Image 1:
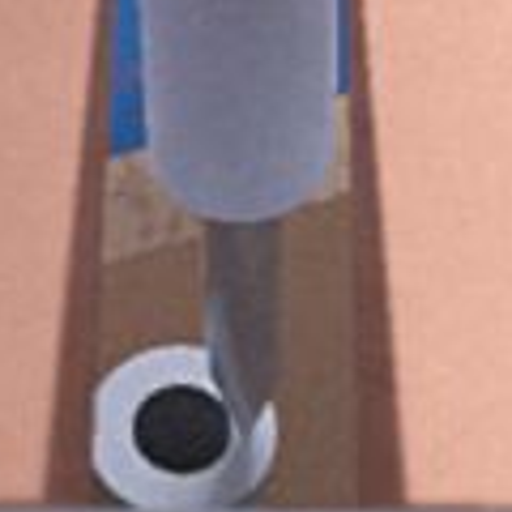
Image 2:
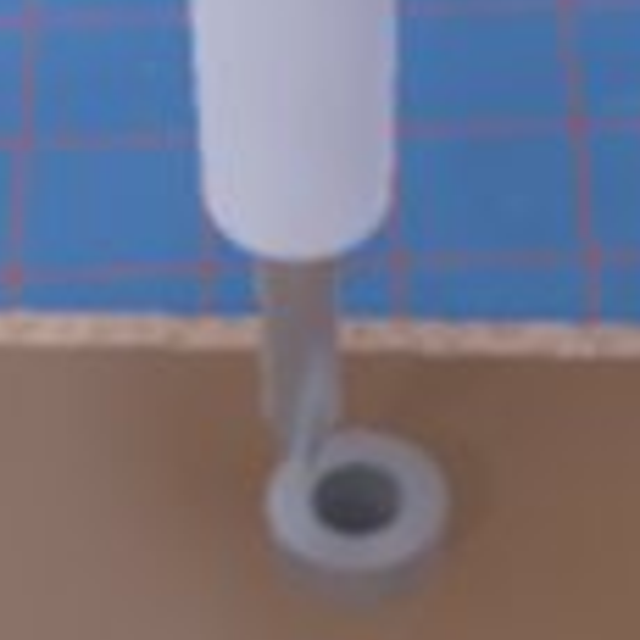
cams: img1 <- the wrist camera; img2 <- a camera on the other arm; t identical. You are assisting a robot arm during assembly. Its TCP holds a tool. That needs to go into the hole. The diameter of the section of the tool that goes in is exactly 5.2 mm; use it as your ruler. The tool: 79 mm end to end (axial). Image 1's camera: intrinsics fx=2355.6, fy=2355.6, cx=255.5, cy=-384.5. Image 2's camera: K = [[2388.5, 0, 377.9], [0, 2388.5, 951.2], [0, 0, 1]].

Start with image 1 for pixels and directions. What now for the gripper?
Tilt the tool's top 4° right and 3° closer to the camera, pivoting on its lower end. Move the tool 4.5 mm left. Then guide it straight in.

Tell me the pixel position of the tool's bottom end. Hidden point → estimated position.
[246, 433]

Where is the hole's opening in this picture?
[181, 428]

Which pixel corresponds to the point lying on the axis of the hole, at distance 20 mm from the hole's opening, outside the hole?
[192, 253]

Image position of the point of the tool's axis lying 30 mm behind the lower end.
[241, 136]

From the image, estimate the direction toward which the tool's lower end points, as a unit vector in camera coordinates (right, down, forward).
[0.01, 0.81, 0.59]

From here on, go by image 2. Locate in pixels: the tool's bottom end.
[302, 476]

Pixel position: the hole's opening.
[357, 499]

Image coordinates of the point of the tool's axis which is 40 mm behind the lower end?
[294, 50]

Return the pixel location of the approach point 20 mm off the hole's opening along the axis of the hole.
[349, 293]

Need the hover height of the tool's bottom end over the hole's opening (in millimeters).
0.2 mm

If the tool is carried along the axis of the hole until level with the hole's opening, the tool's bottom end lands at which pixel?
[303, 477]

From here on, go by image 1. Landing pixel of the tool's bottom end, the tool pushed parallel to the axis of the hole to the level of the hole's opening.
[246, 434]

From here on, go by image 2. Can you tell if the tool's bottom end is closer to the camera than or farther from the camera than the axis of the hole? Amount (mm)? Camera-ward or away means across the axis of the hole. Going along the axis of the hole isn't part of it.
farther, 2.3 mm

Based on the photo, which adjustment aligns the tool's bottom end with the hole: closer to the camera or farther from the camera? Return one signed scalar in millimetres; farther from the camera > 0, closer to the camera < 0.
-2.3
